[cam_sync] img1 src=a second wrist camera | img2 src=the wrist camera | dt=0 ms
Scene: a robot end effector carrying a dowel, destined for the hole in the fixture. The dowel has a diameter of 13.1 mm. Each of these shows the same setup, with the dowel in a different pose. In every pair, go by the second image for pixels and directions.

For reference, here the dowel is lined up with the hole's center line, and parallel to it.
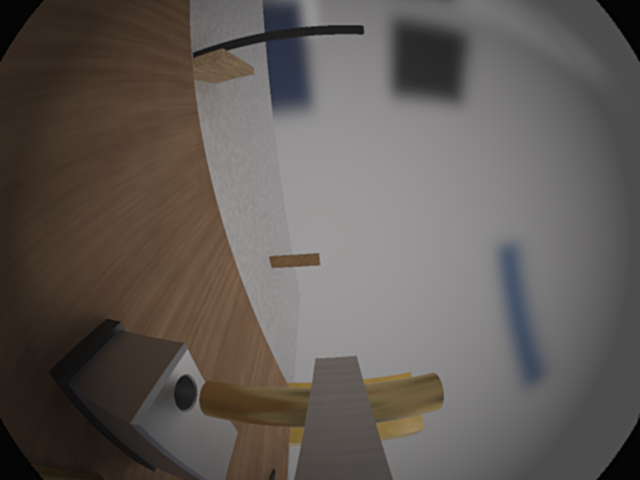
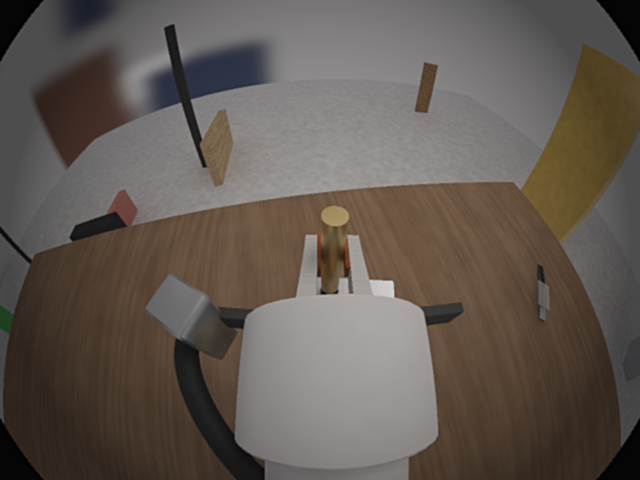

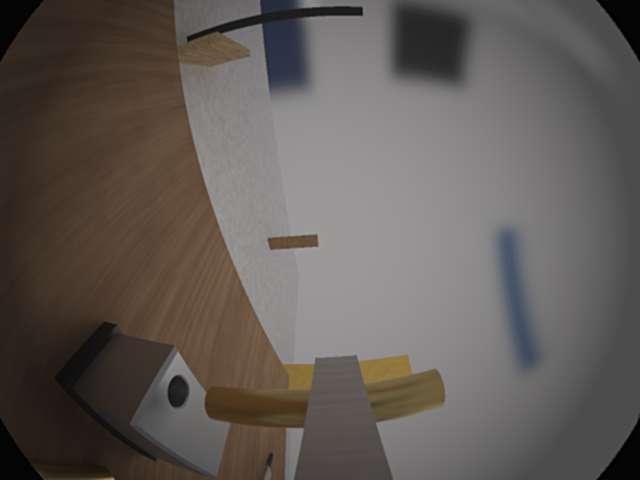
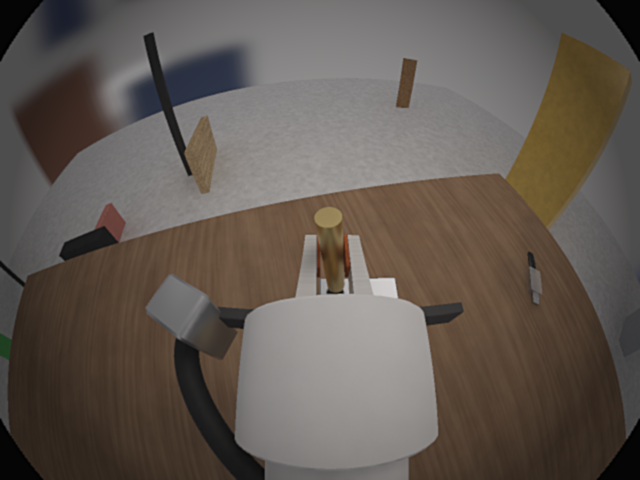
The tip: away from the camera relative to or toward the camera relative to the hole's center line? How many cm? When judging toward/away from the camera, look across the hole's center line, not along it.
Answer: 0.16 cm toward
